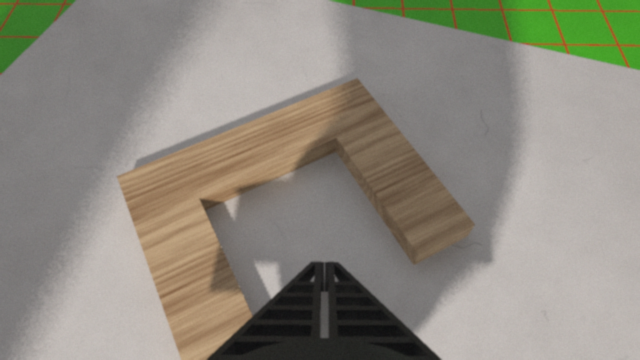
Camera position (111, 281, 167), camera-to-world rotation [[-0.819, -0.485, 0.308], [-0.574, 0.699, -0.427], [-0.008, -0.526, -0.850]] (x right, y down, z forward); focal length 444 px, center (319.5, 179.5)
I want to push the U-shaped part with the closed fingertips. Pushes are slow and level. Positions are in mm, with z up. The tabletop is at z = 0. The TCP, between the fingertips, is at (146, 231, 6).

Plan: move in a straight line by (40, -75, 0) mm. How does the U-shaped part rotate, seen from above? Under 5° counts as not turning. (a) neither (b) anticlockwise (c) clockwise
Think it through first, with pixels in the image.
The push goes from (324, 266) to (344, 99).
In the image, it goes mostly up.
The center of mass is at (281, 190).
The push's line passes right of the center of mass.
Pushing up, right of the center of mass, turns it counterclockwise.
Answer: b
